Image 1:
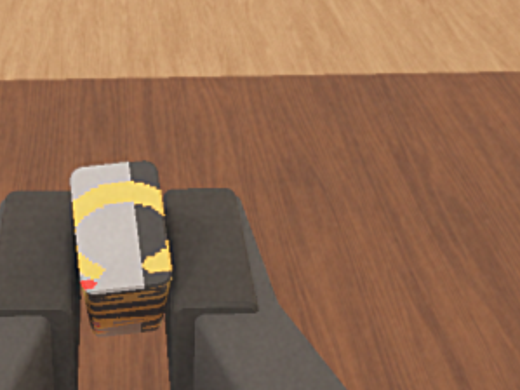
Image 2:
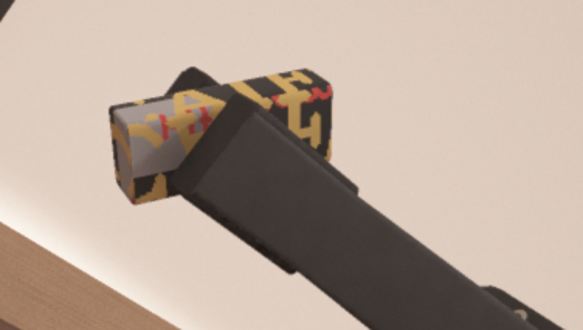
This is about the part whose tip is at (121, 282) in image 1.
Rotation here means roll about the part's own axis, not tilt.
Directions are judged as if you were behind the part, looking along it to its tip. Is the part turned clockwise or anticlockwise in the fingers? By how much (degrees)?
6° anticlockwise
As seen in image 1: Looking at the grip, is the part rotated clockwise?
No
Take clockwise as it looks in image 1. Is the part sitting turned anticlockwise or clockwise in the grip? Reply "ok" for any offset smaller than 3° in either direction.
Anticlockwise
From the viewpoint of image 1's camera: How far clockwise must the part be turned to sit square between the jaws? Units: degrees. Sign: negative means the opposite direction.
6
